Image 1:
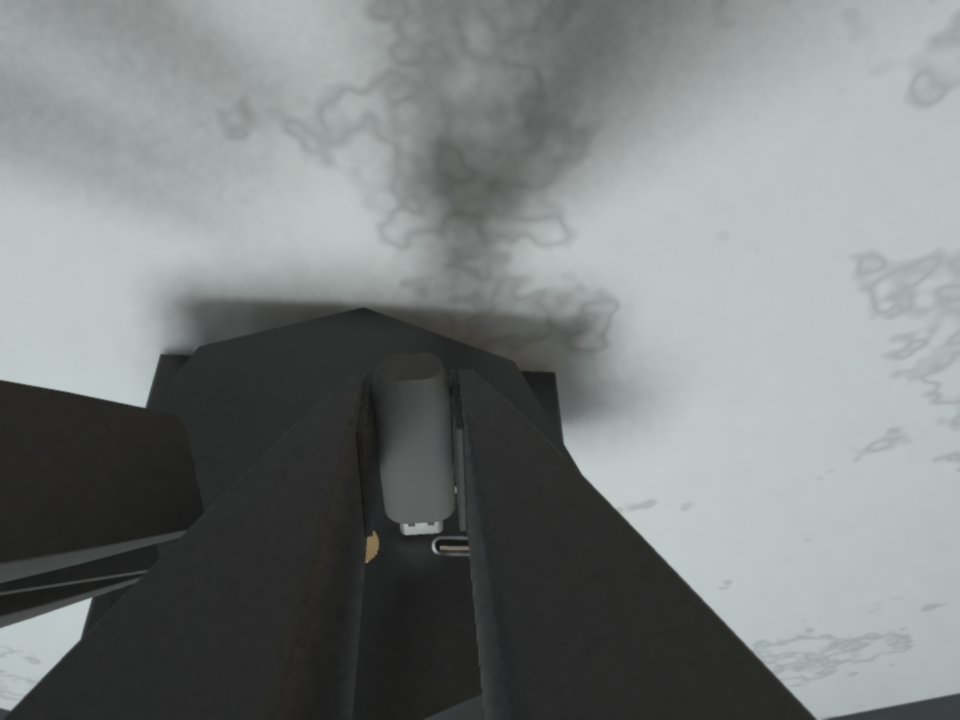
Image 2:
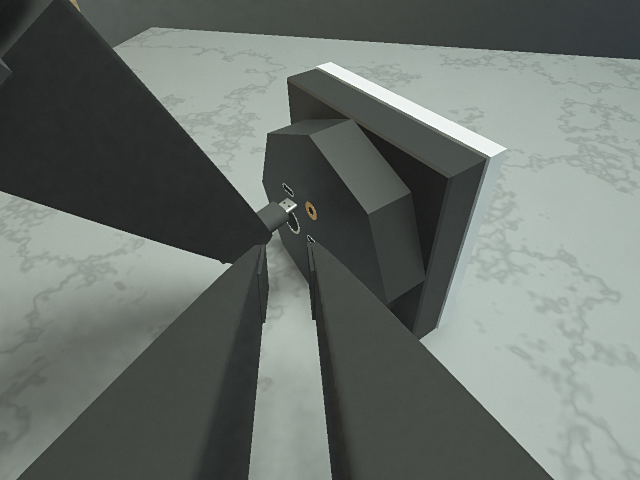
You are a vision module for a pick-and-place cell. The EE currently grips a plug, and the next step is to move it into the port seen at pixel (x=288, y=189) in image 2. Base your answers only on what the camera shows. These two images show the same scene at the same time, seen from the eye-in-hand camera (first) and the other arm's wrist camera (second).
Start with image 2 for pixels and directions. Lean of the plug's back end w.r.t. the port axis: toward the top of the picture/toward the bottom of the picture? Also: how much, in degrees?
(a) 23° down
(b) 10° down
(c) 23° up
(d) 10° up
b
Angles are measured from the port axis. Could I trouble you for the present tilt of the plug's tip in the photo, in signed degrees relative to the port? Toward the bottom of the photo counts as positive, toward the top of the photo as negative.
-10°
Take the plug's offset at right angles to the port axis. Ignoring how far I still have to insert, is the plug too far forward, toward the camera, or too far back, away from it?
It's too far forward.
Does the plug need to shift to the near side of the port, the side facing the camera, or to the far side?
far
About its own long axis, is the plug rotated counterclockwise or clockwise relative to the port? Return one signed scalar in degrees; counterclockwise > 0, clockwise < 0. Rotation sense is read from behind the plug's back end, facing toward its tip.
2
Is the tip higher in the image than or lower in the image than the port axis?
lower
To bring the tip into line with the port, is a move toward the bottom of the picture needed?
no
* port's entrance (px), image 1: (457, 546)
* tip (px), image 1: (422, 529)
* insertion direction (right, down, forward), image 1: [-0.12, 0.64, 0.76]
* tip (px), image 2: (292, 202)
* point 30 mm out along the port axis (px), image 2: (231, 214)
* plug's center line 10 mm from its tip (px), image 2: (276, 214)
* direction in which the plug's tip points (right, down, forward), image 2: [0.74, -0.57, 0.36]
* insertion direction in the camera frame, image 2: [0.82, -0.42, 0.39]
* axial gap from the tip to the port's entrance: 2.1 mm
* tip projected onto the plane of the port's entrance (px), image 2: (296, 201)
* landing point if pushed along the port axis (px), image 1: (421, 534)
